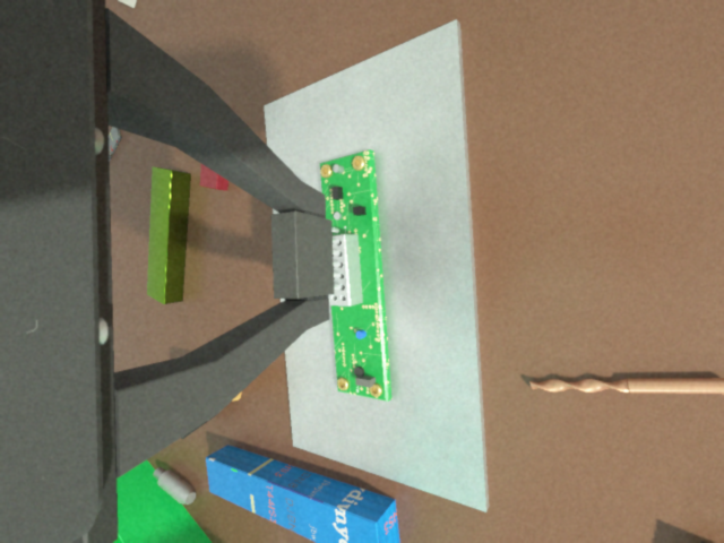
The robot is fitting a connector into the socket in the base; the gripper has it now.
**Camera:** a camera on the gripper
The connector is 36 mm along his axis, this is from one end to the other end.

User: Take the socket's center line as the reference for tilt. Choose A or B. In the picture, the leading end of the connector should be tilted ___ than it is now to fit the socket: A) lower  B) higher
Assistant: B
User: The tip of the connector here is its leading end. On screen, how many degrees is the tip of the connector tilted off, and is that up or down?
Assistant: 4°, down
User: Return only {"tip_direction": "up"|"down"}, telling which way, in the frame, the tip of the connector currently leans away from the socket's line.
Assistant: {"tip_direction": "down"}
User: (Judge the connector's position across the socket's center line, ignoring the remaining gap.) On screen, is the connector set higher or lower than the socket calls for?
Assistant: higher
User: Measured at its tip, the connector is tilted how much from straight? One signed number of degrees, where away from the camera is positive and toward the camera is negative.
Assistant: +9°
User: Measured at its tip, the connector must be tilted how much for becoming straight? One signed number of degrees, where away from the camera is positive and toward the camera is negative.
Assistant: -9°
